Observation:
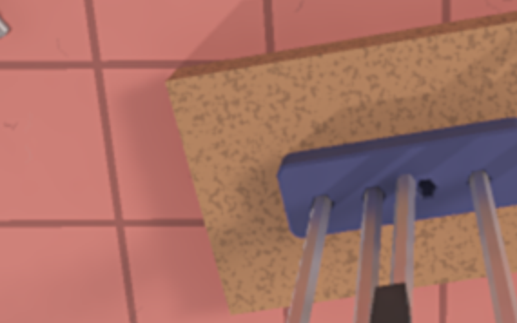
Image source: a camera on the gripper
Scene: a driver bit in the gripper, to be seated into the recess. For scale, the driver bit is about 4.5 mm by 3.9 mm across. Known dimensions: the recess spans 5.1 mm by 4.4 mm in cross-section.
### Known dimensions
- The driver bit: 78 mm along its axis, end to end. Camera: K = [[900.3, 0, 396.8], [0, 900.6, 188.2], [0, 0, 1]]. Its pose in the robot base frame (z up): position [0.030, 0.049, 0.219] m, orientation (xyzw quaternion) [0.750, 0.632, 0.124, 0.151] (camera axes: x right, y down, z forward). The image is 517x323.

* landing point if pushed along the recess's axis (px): [405, 178]

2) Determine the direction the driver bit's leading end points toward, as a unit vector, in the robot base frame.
[-0.02, 0.03, -1.00]
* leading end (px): [405, 181]
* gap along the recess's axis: 2 mm
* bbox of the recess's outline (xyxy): [416, 179, 436, 197]
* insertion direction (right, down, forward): [0.00, -0.38, 0.92]

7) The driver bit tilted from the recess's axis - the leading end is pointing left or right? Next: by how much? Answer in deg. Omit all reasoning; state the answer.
1 deg right
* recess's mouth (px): [426, 188]

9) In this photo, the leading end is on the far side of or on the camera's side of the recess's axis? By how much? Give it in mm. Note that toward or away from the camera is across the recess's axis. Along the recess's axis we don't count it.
3 mm to the camera's side

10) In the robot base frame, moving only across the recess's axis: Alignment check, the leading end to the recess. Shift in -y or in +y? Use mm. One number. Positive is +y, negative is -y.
4
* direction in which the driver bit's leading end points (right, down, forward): [0.03, -0.41, 0.91]

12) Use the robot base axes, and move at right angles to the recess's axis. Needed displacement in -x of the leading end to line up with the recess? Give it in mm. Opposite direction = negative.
-3
